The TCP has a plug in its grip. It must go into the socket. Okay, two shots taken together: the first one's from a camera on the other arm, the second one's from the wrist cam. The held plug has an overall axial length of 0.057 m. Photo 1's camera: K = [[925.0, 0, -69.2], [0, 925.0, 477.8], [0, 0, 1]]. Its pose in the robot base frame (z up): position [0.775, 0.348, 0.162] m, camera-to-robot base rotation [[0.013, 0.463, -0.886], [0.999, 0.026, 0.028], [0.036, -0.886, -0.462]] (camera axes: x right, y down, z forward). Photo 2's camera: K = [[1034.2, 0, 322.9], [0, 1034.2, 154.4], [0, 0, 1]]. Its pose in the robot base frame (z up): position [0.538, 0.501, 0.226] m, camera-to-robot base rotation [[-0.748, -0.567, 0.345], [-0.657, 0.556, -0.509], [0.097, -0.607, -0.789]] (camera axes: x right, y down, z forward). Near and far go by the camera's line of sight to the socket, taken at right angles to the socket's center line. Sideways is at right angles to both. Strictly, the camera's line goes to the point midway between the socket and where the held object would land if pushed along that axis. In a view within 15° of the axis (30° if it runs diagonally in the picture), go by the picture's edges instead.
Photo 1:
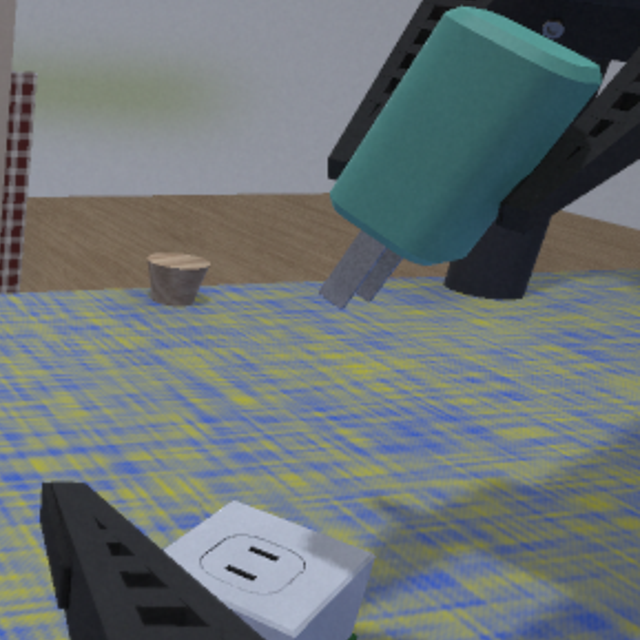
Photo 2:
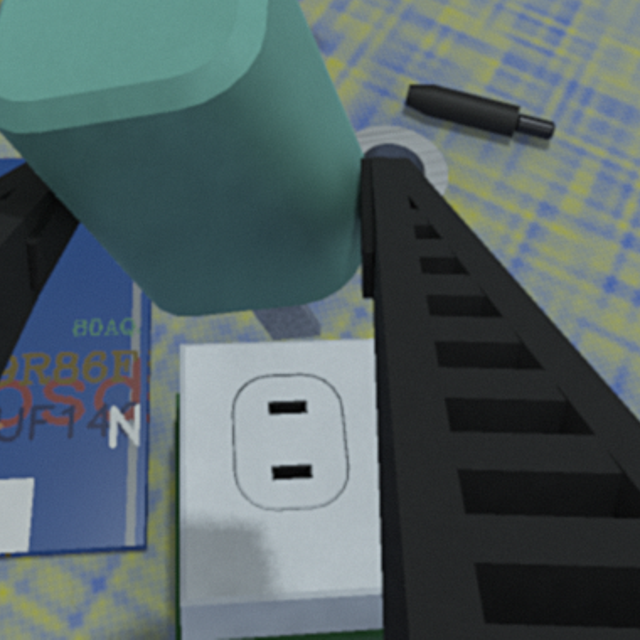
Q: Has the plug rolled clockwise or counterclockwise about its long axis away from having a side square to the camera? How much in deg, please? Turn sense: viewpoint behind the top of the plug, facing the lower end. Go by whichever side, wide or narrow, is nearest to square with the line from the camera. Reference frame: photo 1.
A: clockwise, 18°
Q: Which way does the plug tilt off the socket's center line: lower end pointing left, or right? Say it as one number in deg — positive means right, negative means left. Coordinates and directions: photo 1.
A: -20
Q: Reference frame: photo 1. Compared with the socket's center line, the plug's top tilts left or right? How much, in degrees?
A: right, 20°
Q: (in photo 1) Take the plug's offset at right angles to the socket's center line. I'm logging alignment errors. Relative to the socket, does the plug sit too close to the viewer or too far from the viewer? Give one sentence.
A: It sits too far from the viewer.
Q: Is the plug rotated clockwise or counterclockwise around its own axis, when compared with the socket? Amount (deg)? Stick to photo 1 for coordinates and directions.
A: clockwise, 6°
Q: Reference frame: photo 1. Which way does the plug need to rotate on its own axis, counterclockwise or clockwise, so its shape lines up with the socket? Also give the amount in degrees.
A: counterclockwise, 6°
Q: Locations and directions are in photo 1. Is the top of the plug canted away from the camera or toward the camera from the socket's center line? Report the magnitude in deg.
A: toward, 7°
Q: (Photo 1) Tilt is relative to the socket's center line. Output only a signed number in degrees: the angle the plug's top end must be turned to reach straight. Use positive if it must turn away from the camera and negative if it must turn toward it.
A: 7
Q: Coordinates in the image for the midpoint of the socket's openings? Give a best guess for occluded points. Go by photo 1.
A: (252, 563)
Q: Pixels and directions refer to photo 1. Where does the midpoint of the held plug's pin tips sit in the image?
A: (344, 298)
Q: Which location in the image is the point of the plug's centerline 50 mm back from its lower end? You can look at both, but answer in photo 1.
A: (503, 74)
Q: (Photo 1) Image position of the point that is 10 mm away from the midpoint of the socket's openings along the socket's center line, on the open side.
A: (260, 528)
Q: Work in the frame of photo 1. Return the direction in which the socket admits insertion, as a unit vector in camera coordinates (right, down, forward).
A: [-0.04, 0.89, 0.46]
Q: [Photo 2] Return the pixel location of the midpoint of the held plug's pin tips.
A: (299, 290)
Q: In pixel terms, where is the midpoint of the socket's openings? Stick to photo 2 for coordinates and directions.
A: (289, 439)
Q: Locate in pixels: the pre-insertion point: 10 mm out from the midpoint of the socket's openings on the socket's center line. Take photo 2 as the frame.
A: (293, 417)
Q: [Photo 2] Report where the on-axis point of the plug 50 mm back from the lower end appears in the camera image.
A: (147, 49)
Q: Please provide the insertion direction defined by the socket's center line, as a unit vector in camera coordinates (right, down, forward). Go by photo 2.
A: [-0.10, 0.61, 0.79]
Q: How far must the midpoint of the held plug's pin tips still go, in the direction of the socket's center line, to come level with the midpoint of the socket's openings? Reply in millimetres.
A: 67.9 mm
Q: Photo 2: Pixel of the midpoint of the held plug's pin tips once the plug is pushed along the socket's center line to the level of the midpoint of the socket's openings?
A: (270, 475)
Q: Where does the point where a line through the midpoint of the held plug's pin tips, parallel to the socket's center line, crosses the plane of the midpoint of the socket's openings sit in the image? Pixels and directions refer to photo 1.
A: (279, 559)
